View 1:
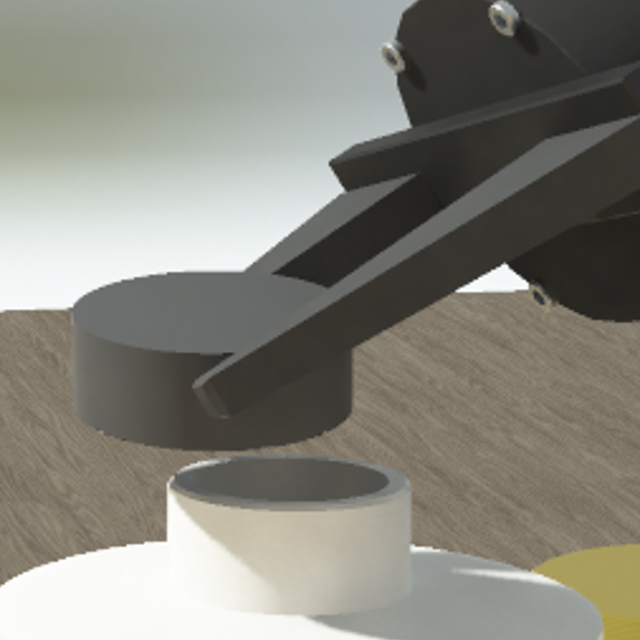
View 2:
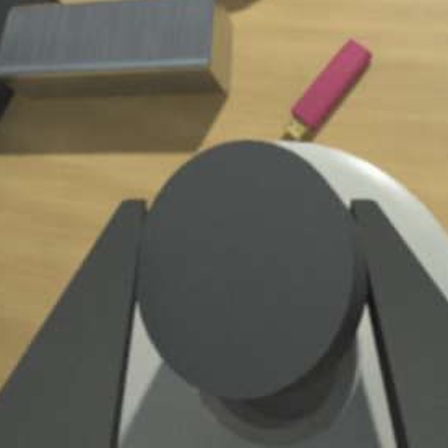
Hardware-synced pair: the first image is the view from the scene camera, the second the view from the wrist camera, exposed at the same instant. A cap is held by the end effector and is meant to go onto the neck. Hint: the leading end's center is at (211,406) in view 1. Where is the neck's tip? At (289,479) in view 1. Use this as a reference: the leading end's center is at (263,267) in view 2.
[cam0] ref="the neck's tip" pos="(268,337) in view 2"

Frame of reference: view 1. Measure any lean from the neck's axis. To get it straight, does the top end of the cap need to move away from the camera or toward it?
Away
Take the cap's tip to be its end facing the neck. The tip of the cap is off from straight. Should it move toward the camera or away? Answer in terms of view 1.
toward
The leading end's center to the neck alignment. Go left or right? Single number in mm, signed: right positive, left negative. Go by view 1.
10.3
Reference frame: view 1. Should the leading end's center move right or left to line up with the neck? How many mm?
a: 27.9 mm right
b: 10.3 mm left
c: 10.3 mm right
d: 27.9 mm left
c
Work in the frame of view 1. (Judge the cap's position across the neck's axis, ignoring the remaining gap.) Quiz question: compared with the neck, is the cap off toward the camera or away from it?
Toward it
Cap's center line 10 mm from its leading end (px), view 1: (211,336)
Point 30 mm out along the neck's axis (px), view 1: (288,263)
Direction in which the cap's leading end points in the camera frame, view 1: [0.06, 0.96, 0.26]
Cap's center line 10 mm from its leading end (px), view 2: (244,258)
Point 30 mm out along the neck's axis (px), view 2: (230,337)
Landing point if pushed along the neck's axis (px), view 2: (273,273)
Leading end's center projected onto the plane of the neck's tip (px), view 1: (212,482)
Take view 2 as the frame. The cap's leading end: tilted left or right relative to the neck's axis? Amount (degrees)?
Right, 7°
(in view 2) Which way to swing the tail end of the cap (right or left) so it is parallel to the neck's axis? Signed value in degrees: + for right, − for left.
7
